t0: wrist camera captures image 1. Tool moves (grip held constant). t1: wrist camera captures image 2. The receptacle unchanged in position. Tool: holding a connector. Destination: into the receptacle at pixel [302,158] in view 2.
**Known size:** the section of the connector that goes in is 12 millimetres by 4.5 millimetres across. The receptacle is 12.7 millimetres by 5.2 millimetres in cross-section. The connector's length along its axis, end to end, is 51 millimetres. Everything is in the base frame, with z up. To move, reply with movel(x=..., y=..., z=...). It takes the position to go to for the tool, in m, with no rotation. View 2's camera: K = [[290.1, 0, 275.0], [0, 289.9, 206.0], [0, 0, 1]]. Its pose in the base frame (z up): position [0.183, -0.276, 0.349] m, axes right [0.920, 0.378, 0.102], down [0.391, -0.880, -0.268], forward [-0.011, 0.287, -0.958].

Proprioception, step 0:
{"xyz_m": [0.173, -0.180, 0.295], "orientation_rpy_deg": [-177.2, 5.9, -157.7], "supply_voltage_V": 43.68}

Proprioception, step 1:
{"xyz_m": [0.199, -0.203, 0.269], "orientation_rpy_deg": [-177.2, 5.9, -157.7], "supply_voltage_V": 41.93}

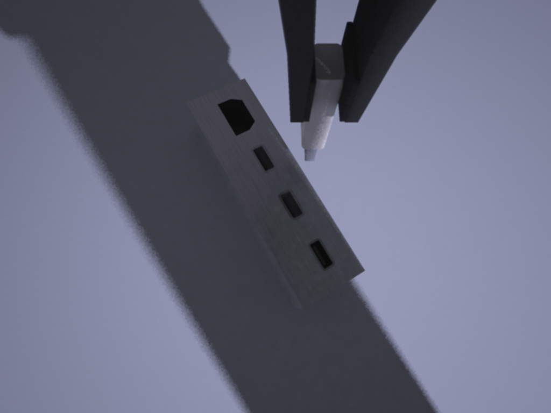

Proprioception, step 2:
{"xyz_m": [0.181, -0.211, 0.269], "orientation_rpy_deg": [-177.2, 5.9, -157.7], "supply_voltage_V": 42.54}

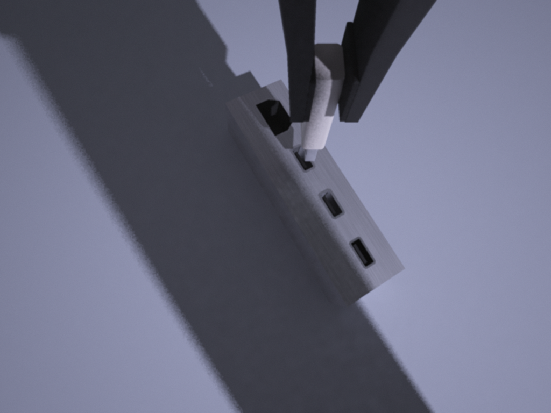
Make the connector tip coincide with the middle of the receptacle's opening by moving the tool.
movel(x=0.180, y=-0.210, z=0.257)

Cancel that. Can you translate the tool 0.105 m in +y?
movel(x=0.181, y=-0.106, z=0.269)

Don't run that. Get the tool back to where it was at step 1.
movel(x=0.199, y=-0.203, z=0.269)
